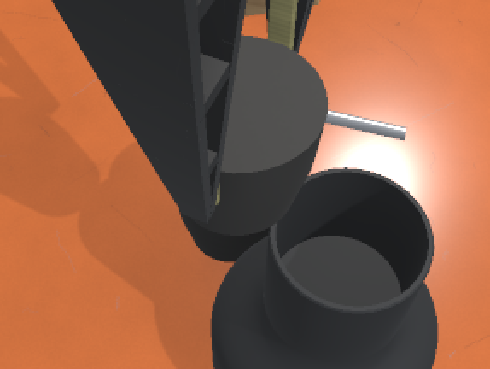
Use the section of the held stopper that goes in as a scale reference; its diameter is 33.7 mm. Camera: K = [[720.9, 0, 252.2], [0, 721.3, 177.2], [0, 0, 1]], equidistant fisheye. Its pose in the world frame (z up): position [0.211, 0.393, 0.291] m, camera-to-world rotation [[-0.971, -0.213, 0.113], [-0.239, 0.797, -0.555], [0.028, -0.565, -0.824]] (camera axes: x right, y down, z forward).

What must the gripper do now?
Shift the held stopper 0.0278 m to the right and 0.0091 m toward the viewer. Then slide it straight in.
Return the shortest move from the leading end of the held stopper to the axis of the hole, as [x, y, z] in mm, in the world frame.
[-28.5, 6.5, 0.0]
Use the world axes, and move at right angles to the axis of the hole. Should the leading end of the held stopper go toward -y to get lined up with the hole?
No
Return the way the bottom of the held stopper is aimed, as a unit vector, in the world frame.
[0.00, 0.00, -1.00]
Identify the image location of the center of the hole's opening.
[353, 235]
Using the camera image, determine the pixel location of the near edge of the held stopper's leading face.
[226, 234]
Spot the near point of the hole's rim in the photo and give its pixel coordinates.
[346, 305]
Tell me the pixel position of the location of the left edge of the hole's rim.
[276, 224]
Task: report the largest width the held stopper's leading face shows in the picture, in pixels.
118 px
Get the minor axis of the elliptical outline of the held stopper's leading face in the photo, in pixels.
98 px
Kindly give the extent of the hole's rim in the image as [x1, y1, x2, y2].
[275, 171, 428, 306]
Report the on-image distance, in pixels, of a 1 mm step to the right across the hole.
4.5
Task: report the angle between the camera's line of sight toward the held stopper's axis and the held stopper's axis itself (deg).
34°
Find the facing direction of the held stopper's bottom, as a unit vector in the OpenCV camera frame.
[-0.03, 0.57, 0.82]
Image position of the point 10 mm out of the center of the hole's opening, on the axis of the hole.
[359, 211]
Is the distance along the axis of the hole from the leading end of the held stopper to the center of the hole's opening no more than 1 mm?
Yes
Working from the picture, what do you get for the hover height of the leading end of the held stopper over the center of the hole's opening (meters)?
0.0001 m
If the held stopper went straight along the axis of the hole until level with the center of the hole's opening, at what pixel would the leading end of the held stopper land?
[236, 184]
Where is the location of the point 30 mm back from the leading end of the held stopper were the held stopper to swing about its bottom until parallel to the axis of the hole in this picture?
[237, 98]
